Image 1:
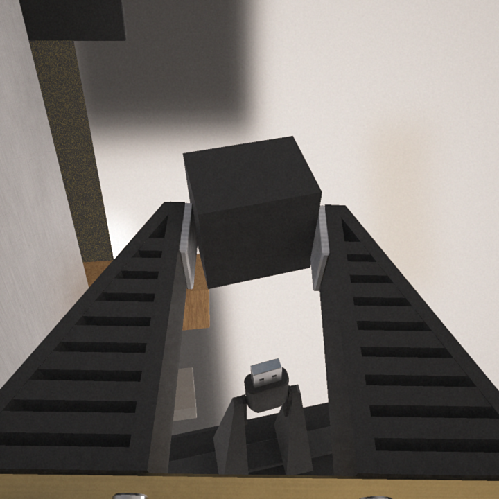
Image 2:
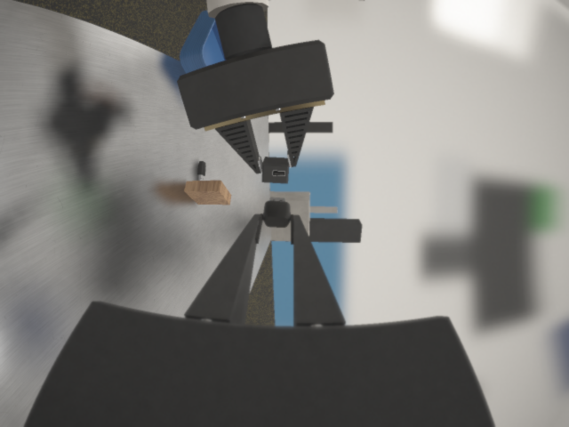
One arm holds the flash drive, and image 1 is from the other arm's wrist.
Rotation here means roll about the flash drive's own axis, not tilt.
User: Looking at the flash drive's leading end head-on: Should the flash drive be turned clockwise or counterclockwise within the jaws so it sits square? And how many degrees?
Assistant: clockwise, 4°
